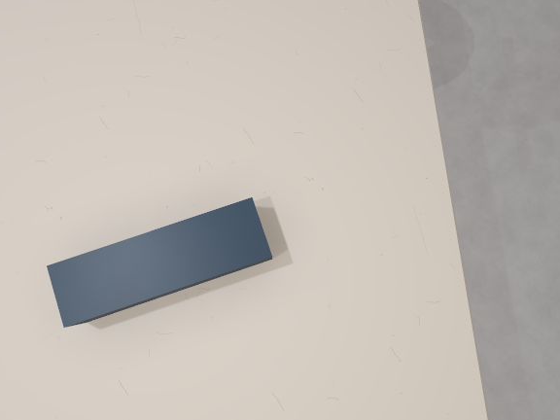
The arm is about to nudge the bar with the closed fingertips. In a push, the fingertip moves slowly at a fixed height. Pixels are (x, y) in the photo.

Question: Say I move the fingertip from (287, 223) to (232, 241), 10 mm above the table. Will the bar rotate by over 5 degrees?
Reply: No
